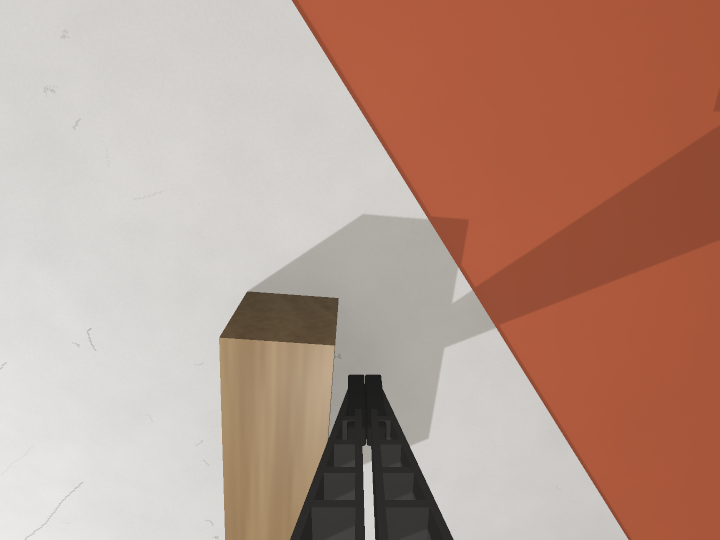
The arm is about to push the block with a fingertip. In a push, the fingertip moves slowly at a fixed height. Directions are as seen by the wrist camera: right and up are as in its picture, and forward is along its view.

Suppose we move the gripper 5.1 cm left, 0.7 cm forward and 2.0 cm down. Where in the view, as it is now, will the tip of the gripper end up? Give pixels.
(244, 424)

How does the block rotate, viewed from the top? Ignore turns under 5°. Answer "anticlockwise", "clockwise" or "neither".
neither

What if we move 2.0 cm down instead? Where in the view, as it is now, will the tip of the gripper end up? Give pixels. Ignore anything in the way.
(364, 431)

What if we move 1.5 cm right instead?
(400, 382)
